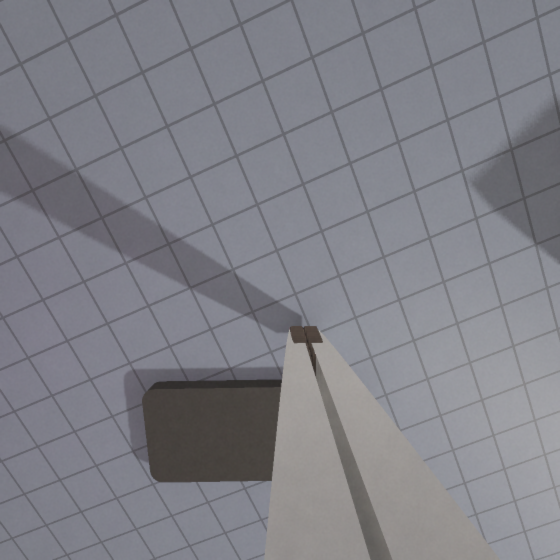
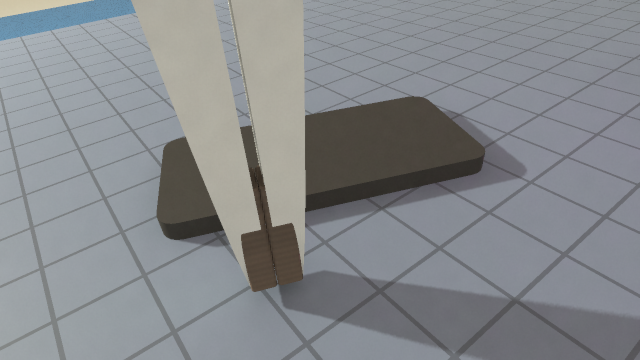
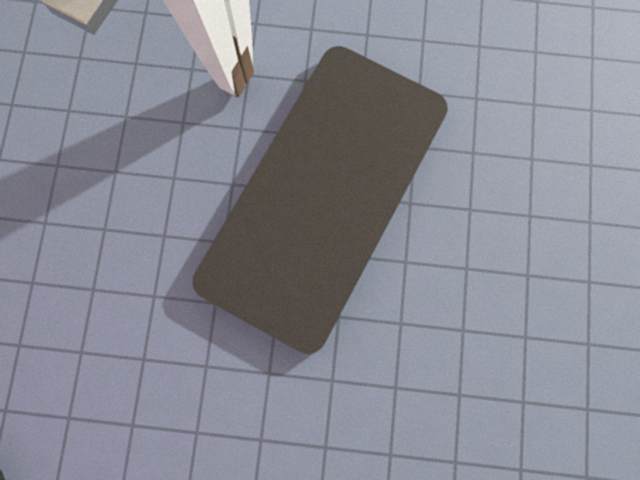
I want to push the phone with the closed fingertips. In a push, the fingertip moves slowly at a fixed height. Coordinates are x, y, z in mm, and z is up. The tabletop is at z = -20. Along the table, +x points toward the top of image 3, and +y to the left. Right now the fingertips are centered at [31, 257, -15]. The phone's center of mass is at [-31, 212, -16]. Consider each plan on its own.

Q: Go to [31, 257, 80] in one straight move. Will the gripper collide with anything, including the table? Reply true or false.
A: false

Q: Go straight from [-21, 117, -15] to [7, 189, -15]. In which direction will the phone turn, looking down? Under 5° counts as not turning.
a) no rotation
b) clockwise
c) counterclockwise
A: c

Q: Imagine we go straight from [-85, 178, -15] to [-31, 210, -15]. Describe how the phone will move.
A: It slides along with almost no turn.
